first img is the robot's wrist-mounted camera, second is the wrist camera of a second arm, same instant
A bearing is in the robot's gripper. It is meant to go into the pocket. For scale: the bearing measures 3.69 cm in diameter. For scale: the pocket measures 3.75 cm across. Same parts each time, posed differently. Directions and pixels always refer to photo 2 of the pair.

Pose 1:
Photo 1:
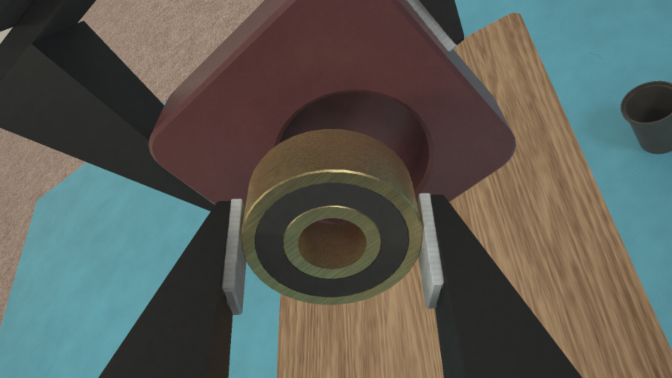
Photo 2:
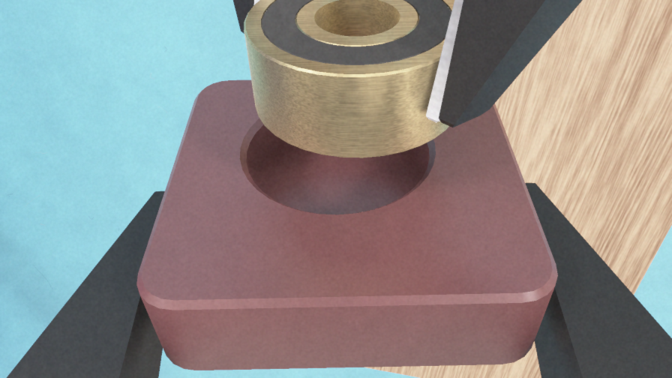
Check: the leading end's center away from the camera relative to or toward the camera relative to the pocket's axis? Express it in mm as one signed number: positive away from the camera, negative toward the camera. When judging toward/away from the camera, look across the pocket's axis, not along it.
-4.3

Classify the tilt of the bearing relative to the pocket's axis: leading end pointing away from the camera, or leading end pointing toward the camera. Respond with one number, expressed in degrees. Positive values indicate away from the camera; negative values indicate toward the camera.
-0.1

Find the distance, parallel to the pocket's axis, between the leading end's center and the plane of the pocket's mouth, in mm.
15.3 mm

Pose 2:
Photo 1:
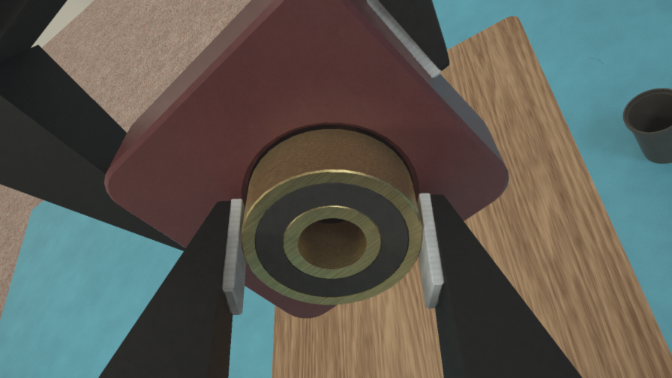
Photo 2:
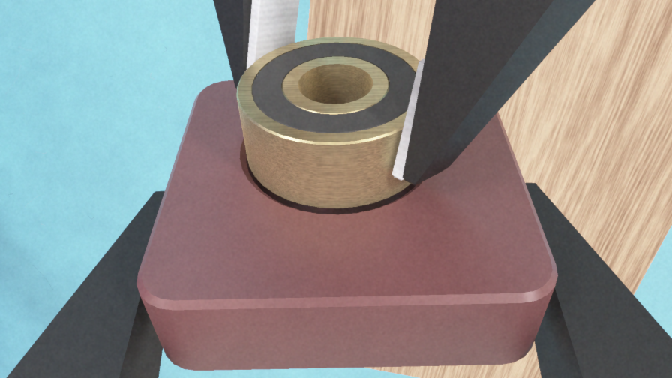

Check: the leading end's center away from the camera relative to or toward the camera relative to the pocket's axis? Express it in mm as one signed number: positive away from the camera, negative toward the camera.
0.0

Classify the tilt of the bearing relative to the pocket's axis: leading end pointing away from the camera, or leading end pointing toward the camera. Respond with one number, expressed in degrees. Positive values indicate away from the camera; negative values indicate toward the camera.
0.0

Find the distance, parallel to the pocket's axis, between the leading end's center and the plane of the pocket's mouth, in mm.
0.2 mm

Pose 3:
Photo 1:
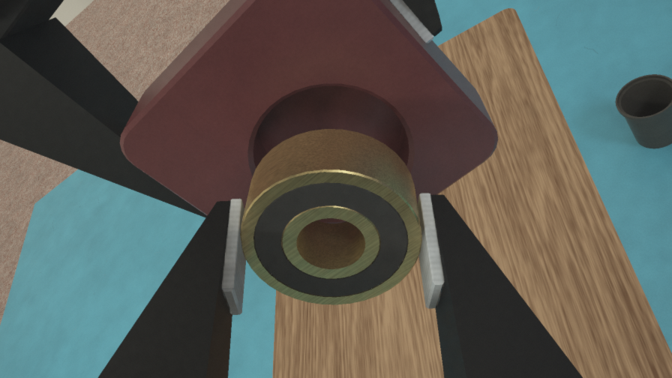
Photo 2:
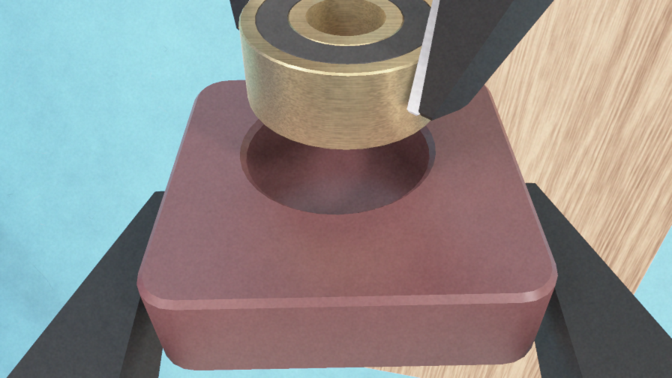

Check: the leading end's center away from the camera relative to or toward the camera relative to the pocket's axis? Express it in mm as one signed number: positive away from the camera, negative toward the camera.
+1.7

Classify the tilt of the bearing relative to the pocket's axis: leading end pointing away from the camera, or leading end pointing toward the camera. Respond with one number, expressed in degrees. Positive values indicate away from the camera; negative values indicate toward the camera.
+1.6

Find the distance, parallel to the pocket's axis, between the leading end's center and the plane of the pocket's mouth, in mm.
12.8 mm

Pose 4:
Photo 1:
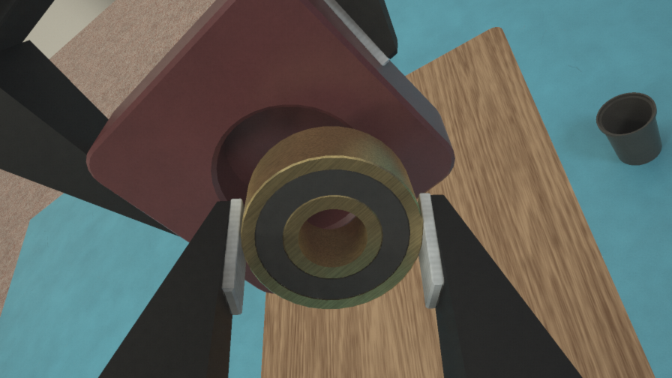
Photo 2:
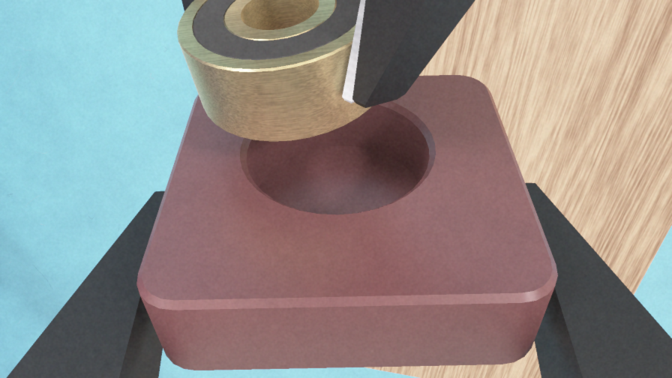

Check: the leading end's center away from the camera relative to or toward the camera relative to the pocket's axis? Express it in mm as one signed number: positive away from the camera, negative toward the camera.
+5.0

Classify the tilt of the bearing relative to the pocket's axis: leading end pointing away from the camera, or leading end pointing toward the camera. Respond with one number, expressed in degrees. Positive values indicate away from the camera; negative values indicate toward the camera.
+3.6

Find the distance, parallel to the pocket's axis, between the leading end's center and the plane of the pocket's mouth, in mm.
13.5 mm
